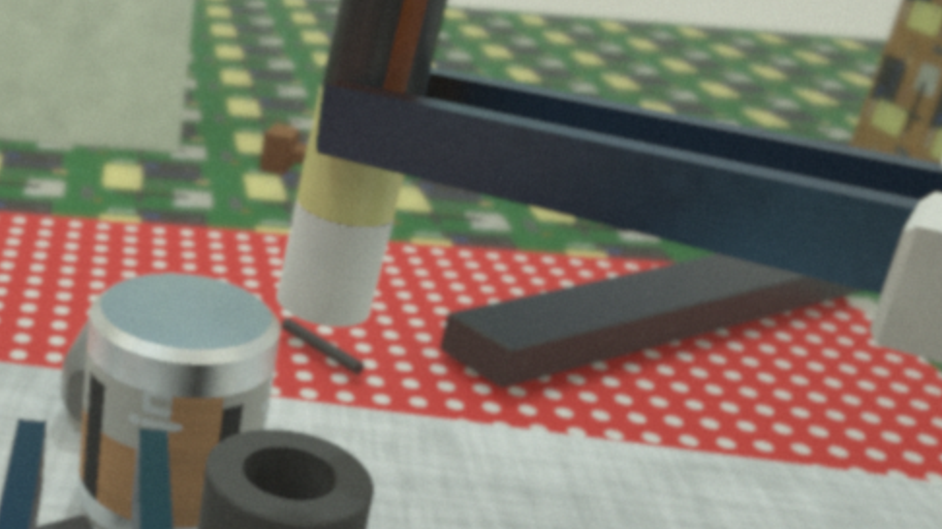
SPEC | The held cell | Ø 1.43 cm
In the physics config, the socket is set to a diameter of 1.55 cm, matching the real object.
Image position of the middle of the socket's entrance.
[289, 472]
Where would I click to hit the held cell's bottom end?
[322, 306]
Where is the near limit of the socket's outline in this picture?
[285, 499]
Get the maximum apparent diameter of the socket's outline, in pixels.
96 px
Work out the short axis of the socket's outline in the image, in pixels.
52 px
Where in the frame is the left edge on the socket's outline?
[242, 464]
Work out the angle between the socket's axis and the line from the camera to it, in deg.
57 degrees
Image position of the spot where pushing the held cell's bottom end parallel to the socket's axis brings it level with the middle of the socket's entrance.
[295, 466]
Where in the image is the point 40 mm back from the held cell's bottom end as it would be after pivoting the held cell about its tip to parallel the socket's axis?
[365, 46]
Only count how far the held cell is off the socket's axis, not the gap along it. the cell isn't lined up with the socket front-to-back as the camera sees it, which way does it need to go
forward, toward the camera
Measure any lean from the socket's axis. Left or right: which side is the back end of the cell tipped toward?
Right
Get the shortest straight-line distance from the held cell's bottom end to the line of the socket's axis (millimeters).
2 mm
